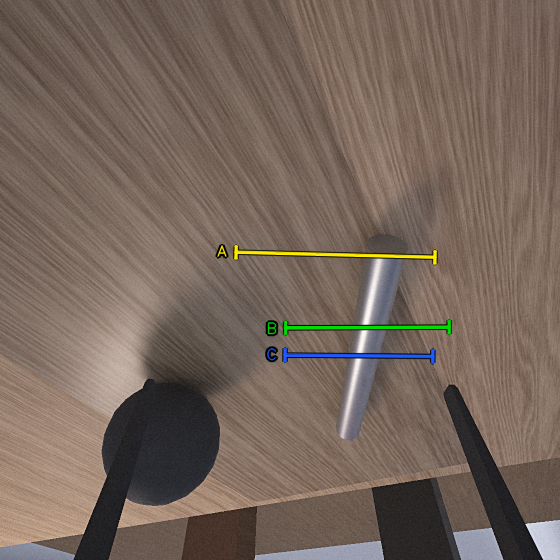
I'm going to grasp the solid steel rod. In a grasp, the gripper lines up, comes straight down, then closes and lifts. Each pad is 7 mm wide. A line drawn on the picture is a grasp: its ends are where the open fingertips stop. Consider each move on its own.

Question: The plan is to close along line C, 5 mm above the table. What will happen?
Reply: It's held firmly, and lifts cleanly.

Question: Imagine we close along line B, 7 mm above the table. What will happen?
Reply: It's held firmly, and lifts cleanly.
